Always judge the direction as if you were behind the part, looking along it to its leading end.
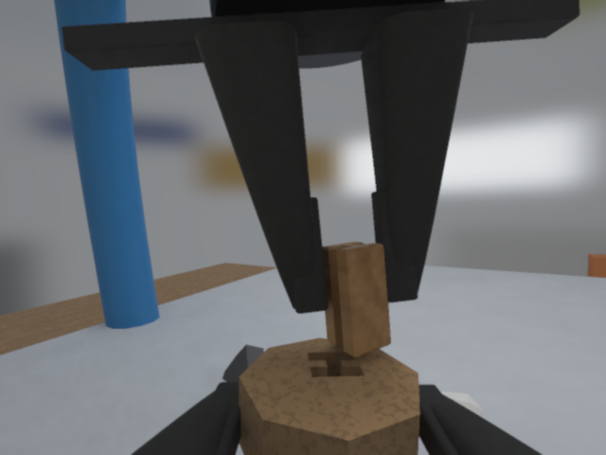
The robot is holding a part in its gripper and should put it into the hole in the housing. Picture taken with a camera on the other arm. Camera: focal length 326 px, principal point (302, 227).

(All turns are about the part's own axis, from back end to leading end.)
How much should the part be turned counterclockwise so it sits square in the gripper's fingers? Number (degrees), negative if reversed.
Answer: -25
